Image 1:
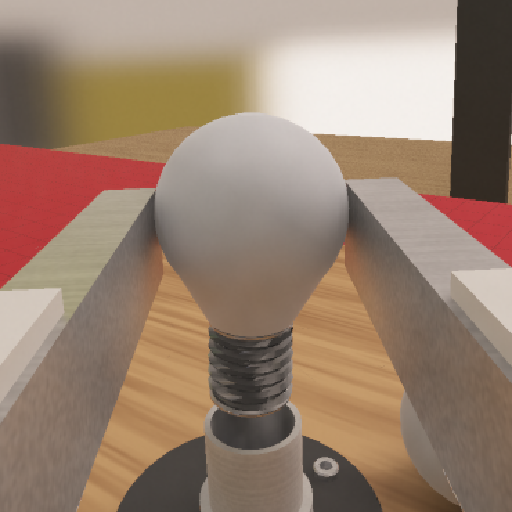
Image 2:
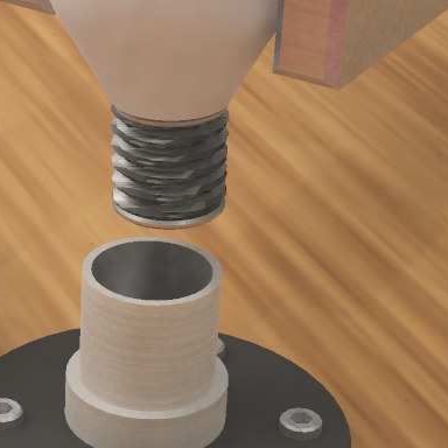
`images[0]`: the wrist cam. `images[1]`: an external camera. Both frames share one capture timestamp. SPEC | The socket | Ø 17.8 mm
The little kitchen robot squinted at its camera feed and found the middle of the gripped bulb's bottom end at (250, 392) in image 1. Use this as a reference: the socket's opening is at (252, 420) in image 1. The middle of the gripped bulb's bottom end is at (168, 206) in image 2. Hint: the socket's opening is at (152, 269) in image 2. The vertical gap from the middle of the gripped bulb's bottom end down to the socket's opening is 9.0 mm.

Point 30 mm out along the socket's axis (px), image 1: (246, 287)
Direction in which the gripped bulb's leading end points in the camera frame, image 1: [-0.01, 0.97, 0.22]
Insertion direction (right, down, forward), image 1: [0.04, 0.98, 0.21]
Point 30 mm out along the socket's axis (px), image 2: (161, 80)
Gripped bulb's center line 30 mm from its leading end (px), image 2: (171, 8)
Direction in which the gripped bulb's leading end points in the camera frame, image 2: [0.02, 0.87, 0.49]
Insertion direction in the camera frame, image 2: [-0.01, 0.85, 0.52]
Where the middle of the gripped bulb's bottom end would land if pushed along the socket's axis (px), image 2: (166, 260)
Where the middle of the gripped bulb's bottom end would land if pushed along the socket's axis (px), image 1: (252, 432)

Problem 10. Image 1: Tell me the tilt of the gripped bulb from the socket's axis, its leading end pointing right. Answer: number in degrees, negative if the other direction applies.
-3

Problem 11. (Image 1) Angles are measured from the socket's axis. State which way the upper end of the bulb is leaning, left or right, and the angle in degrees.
Right, 3 degrees

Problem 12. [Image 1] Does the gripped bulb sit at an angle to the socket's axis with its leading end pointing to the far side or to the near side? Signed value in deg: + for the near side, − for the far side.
-1

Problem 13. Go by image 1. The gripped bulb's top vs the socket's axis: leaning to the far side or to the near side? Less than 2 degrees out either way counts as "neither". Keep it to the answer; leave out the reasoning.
neither

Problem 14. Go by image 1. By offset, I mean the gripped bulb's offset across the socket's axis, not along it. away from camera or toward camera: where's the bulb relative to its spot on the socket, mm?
toward camera, 4 mm

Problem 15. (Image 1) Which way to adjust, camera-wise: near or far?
Far.
